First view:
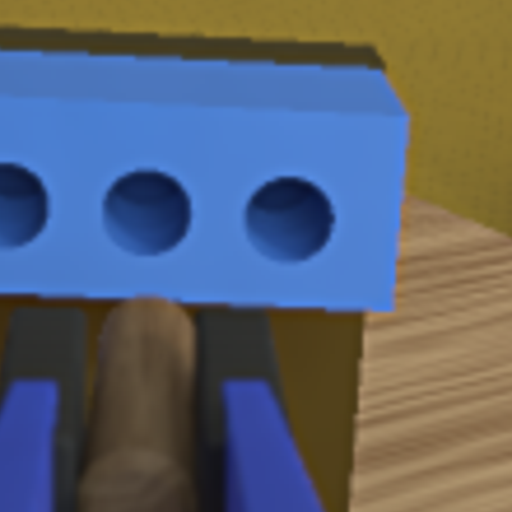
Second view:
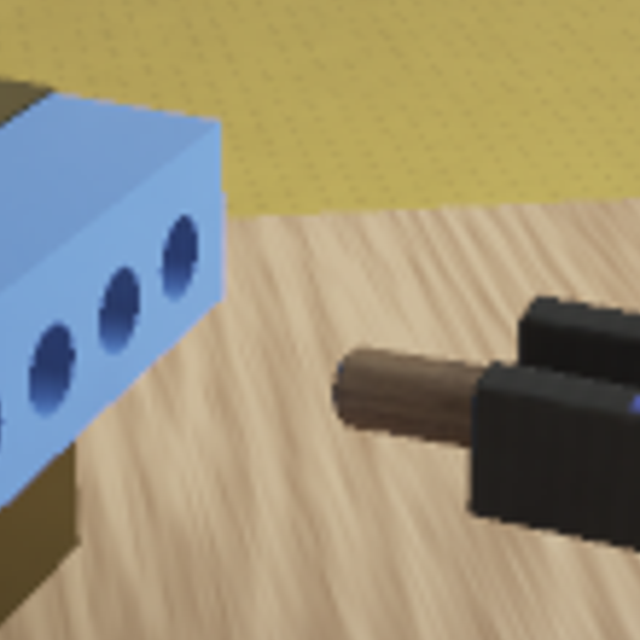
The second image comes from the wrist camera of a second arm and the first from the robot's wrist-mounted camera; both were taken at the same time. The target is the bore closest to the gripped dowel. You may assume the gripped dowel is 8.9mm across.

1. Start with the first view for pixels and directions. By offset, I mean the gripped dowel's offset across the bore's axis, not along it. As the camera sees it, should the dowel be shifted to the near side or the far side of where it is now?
the near side
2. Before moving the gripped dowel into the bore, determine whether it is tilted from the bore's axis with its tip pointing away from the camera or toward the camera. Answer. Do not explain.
away
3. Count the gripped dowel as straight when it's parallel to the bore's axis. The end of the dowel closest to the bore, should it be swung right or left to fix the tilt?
It should be swung left.
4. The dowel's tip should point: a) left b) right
a
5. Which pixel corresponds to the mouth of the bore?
[146, 213]
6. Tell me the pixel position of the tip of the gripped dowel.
[148, 336]
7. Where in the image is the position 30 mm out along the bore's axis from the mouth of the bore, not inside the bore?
[148, 314]
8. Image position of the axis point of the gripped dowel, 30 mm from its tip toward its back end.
[138, 463]
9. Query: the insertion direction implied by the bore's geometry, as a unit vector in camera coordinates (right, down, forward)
[0.00, -0.19, 0.98]
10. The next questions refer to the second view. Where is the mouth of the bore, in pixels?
[119, 311]
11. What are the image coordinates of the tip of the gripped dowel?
[344, 385]
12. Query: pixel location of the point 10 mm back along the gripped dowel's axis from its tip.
[431, 399]
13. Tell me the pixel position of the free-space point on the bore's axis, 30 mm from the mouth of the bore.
[373, 361]
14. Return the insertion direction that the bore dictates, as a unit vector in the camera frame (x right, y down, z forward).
[-0.93, -0.23, 0.28]
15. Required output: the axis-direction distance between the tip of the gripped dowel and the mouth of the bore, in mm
26.7 mm
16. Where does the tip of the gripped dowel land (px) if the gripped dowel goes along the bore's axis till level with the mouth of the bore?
[121, 339]
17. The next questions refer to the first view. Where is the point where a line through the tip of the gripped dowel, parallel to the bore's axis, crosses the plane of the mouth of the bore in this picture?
[147, 243]
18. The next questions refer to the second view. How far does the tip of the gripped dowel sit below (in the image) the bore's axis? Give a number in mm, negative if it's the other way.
+3.0
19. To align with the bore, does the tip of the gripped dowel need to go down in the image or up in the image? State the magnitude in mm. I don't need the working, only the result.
up, 3.0 mm
